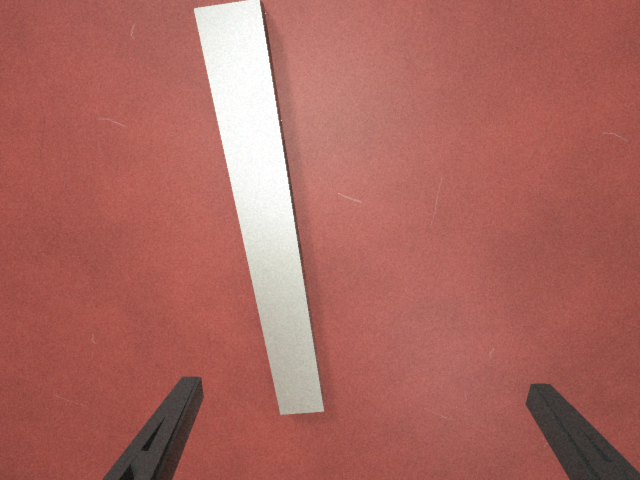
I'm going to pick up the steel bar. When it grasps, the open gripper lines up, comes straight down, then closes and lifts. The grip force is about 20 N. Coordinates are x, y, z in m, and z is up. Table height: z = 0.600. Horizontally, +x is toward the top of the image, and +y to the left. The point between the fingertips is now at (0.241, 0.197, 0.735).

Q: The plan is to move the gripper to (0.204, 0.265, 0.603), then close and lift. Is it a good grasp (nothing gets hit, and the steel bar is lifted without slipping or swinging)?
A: No.

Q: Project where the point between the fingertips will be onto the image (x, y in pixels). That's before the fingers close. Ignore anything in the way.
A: (230, 276)

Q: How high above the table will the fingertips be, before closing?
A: 0.003 m

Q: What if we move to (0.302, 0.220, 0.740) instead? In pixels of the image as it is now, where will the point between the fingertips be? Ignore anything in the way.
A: (258, 159)

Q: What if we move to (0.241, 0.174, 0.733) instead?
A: (451, 388)

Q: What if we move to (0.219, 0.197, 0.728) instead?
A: (359, 430)

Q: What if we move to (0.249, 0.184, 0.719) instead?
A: (407, 331)
